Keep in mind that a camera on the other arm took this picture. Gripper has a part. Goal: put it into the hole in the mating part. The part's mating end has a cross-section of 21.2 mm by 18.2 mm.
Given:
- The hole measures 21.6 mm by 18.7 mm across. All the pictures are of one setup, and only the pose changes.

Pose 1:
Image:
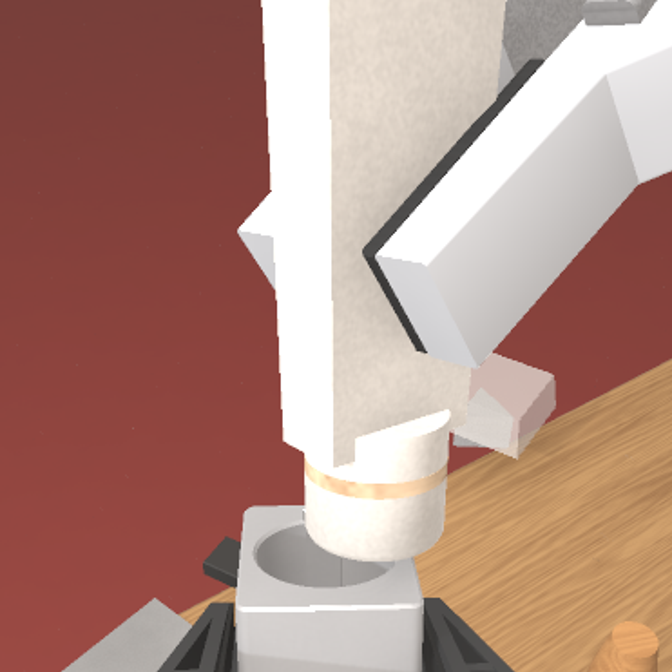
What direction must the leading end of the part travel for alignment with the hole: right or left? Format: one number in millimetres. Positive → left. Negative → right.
+6

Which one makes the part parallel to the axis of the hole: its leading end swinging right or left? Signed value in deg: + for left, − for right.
-1

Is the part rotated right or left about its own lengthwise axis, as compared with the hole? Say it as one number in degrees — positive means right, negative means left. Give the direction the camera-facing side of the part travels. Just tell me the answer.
+36

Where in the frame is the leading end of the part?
(374, 528)

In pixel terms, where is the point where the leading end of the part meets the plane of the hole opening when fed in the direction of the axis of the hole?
(373, 550)

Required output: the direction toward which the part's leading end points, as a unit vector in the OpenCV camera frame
[0.00, 0.92, 0.40]

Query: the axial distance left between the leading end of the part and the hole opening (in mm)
3 mm

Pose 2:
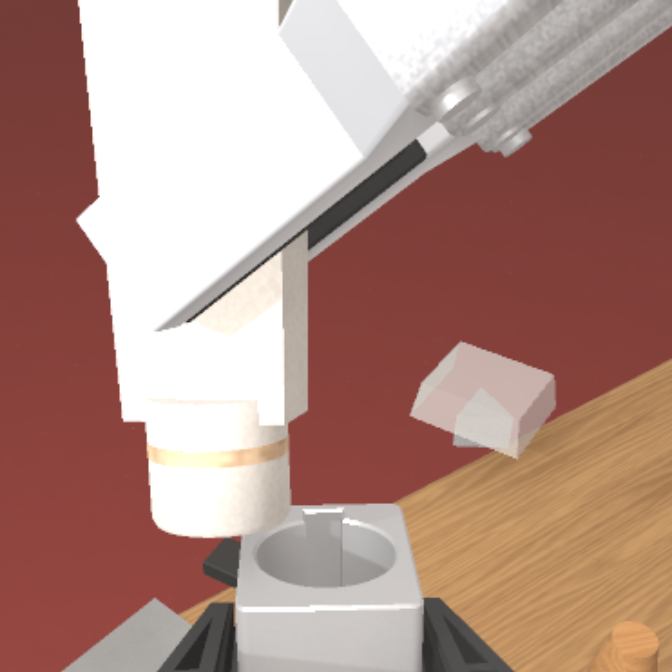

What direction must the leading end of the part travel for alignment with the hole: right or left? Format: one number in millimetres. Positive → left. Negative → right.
-14

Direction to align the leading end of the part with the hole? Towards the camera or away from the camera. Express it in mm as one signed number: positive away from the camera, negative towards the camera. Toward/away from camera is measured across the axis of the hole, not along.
-1

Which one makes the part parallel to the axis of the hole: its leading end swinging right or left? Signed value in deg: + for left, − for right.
+1

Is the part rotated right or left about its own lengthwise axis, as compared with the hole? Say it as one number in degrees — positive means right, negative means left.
-17

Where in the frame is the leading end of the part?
(222, 517)

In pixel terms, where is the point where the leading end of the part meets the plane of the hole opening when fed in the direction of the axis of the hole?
(223, 550)

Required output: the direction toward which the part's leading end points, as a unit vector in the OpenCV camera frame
[0.03, 0.98, 0.20]

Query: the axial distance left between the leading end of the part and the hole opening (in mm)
5 mm

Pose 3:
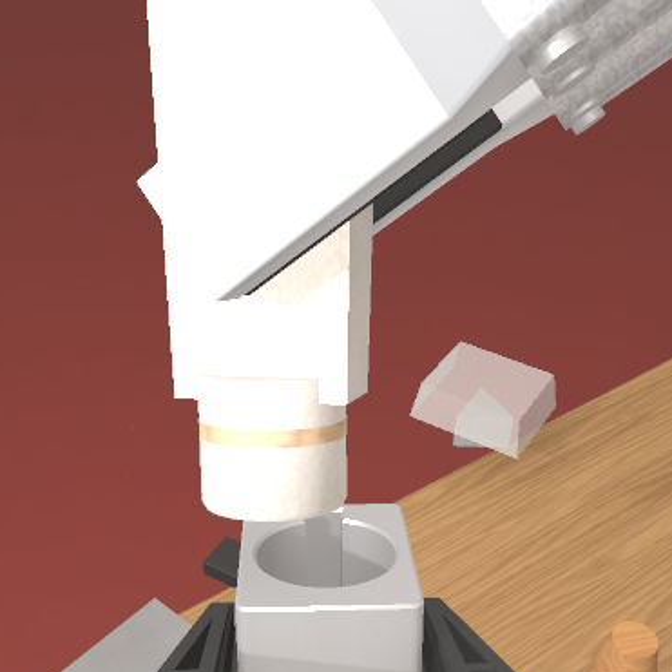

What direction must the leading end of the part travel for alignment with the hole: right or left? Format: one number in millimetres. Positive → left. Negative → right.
-7

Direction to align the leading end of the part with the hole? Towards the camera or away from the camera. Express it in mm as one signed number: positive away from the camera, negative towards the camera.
+4

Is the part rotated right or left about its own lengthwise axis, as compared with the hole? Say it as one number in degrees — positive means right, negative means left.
-18

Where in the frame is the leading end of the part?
(274, 502)

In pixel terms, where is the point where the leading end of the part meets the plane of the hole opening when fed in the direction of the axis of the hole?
(276, 566)

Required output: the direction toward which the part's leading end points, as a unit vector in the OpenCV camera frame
[0.01, 0.98, 0.20]

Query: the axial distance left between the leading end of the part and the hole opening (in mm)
9 mm

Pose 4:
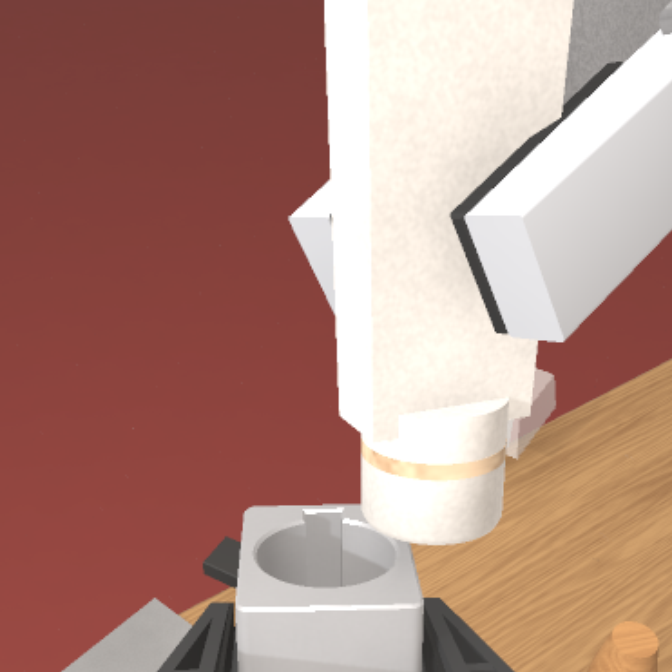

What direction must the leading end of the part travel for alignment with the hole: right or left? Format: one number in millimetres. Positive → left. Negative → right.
+14

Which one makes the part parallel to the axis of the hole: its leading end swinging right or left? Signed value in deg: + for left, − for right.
0

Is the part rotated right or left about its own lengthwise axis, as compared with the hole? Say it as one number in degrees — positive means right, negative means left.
+21

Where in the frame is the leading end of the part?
(430, 513)

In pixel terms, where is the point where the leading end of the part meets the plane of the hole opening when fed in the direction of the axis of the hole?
(429, 550)

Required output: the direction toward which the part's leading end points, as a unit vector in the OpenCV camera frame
[0.02, 0.93, 0.37]

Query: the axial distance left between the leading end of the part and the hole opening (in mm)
5 mm

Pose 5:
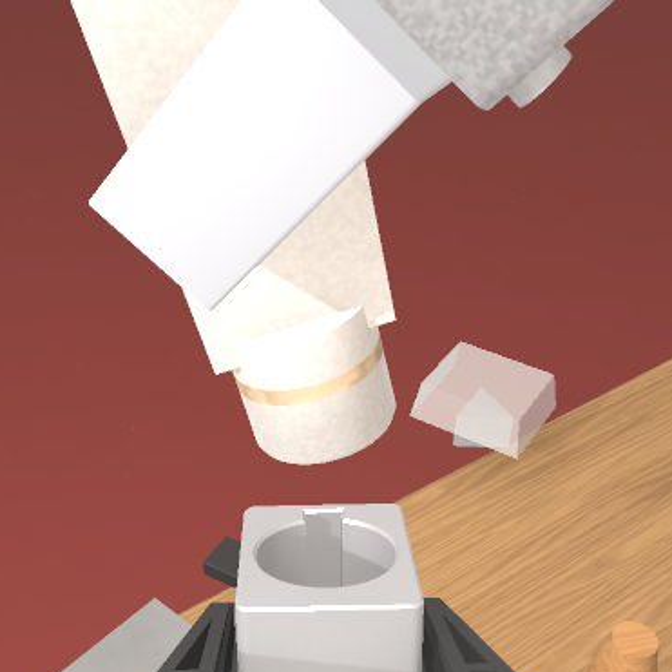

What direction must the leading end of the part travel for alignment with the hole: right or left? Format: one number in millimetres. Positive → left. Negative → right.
0

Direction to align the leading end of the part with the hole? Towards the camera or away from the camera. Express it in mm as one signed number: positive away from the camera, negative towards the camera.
0

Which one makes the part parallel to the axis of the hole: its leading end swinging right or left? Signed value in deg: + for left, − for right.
+13

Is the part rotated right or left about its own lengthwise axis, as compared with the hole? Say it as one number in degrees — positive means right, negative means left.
+7

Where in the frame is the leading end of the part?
(326, 422)

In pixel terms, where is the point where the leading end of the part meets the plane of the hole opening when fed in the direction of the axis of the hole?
(327, 550)

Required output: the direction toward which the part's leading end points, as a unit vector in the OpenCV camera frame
[0.25, 0.81, 0.53]

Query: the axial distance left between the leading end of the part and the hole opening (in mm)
18 mm

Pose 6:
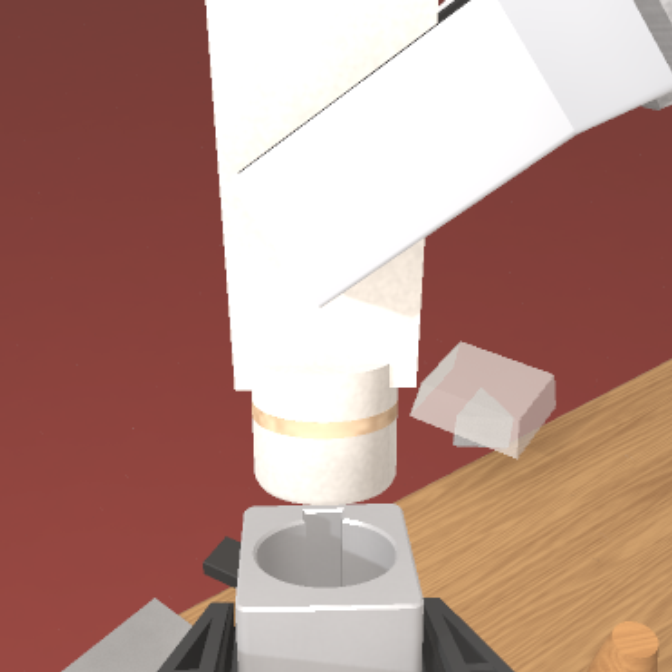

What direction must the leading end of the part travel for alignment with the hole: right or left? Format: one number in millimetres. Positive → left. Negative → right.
0

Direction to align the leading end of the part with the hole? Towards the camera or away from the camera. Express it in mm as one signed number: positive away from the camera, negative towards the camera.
0

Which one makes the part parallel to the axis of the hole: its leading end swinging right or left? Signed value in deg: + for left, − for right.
0

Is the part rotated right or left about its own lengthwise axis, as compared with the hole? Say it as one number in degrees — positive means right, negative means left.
0

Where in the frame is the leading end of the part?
(325, 476)

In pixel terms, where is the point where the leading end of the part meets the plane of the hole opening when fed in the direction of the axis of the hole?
(326, 550)

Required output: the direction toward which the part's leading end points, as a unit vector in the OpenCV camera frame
[0.02, 0.93, 0.37]

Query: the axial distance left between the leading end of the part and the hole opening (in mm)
11 mm

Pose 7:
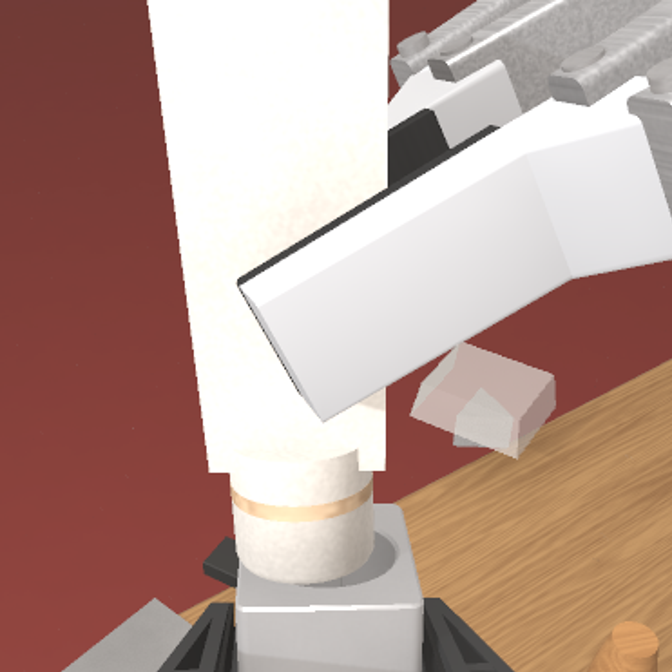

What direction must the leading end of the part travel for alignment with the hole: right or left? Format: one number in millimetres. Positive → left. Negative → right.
-3

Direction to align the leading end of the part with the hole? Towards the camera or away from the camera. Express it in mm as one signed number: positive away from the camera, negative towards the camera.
+1

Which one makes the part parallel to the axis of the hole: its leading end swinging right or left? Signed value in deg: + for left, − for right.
+2

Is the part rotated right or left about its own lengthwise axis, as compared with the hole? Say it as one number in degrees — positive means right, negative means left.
-5

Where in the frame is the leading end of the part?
(305, 550)

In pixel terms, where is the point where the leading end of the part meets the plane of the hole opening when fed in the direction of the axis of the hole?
(305, 553)

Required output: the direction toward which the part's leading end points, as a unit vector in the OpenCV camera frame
[0.05, 0.92, 0.38]

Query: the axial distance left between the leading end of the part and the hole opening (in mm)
0 mm

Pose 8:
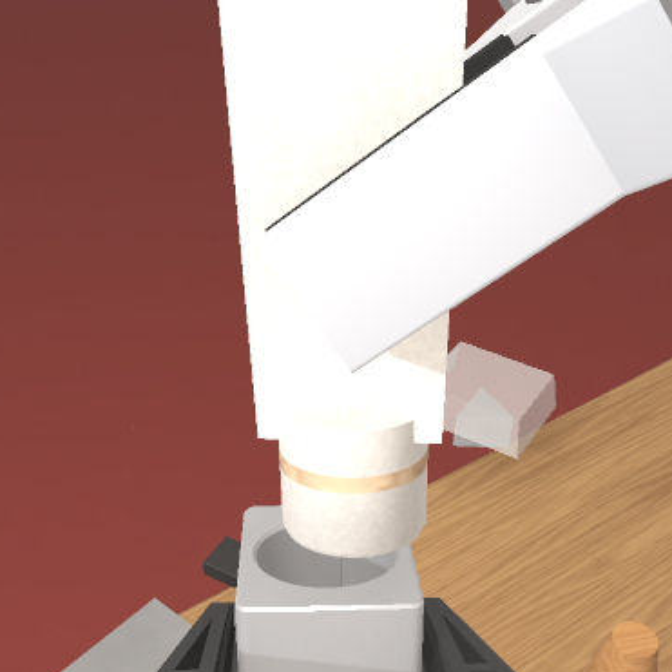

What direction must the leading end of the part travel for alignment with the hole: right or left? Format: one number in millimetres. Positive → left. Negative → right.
+4

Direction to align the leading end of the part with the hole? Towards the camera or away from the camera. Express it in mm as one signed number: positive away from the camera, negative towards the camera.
+4

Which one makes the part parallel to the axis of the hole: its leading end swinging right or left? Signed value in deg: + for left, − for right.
+1

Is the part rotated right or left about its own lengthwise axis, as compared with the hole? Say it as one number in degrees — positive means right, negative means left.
-9

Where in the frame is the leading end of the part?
(354, 522)

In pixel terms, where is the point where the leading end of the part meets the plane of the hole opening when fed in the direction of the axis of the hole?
(354, 563)

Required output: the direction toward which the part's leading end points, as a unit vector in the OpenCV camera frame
[0.03, 0.91, 0.41]

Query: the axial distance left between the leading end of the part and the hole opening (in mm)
6 mm
